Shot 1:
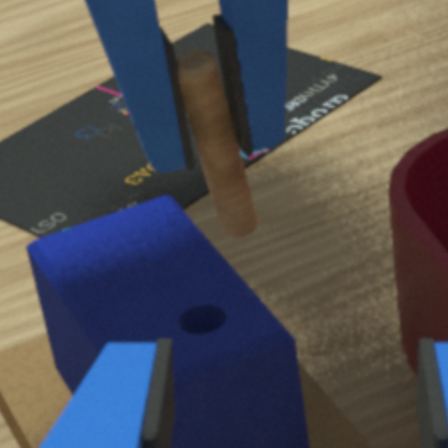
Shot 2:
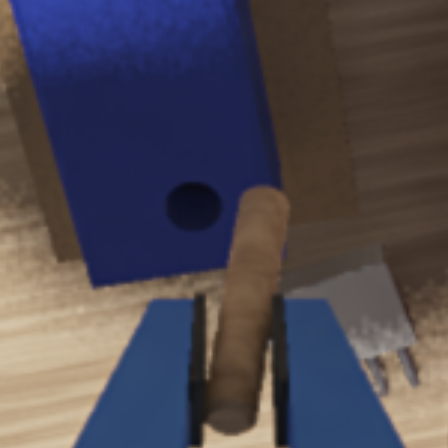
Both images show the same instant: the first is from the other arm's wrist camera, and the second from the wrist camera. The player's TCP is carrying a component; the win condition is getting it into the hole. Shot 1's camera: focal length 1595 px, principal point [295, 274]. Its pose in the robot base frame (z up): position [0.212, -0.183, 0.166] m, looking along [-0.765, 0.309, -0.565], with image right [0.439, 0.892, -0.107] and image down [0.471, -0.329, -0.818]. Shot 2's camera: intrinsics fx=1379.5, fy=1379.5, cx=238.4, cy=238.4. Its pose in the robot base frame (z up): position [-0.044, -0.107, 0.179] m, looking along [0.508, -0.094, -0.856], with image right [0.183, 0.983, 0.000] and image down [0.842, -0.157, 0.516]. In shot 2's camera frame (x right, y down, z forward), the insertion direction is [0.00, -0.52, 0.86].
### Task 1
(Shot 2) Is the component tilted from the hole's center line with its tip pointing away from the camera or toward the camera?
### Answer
toward
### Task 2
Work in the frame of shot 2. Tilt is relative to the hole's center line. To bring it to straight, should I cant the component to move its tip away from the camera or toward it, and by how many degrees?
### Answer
Tip away from the camera, 13°
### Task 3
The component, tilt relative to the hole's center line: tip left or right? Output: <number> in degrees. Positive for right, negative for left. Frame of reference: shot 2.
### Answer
+7
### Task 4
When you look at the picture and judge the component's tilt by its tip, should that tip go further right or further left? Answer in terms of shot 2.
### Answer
The tip should go further left.
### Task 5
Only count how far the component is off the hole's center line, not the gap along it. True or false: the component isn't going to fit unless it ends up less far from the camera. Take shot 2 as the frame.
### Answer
False
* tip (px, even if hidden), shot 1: [240, 227]
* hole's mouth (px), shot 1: [202, 319]
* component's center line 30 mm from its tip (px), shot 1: [196, 70]
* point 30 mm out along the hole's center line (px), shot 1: [170, 135]
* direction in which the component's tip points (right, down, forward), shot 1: [0.16, 0.65, 0.74]
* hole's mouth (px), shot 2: [193, 206]
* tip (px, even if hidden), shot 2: [265, 200]
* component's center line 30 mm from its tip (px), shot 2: [230, 407]
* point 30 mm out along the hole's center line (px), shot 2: [185, 353]
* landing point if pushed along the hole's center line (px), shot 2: [264, 160]
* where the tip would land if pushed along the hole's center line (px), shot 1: [248, 281]
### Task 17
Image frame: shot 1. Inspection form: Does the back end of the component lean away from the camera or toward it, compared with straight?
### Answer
The back end leans 14° toward the camera.
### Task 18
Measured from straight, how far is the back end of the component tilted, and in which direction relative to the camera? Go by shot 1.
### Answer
14°, toward the camera
